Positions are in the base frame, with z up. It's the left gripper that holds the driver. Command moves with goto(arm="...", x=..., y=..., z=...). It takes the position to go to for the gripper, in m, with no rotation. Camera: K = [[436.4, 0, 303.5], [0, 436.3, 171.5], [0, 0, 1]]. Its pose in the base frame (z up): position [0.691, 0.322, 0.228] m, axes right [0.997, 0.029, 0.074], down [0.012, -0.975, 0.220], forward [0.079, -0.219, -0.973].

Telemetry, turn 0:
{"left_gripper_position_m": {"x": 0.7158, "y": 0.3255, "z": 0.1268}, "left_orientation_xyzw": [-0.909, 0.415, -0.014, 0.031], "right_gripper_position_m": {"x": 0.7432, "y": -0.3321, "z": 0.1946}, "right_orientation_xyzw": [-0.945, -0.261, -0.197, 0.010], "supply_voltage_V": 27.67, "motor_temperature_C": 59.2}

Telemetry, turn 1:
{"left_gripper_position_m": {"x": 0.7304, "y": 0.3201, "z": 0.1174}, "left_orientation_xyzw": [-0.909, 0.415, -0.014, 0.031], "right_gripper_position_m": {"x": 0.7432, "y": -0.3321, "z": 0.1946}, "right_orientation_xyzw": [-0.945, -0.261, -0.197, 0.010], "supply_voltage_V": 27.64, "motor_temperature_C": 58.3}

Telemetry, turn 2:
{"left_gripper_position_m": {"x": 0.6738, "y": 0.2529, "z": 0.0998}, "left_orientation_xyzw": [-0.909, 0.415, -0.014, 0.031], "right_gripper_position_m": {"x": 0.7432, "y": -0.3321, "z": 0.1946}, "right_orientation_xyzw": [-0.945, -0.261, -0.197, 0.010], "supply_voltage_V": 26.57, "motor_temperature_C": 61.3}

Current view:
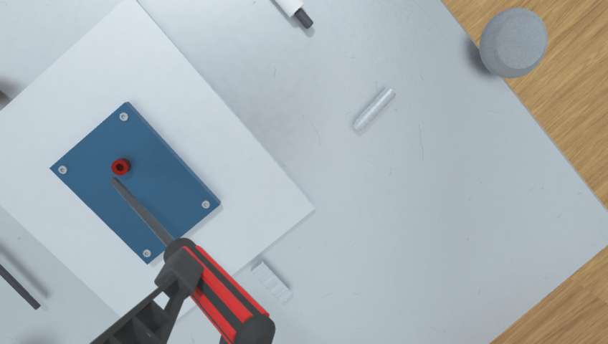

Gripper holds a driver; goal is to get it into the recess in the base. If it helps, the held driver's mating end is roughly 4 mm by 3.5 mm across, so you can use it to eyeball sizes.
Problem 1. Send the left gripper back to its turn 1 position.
goto(arm="left", x=0.7304, y=0.3201, z=0.1174)
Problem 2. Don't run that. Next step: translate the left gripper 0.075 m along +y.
goto(arm="left", x=0.6738, y=0.3279, z=0.0998)
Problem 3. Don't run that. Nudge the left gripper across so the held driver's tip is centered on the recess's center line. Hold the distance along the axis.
goto(arm="left", x=0.6702, y=0.2549, z=0.0998)
